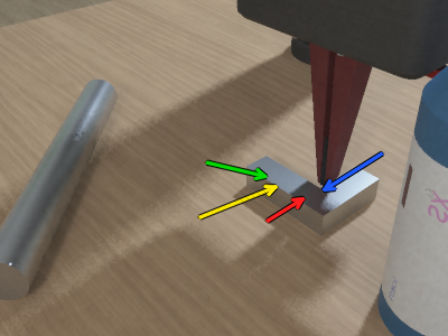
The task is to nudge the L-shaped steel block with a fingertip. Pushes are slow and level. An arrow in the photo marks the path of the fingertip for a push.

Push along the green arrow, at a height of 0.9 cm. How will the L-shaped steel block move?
It slides along with almost no turn.
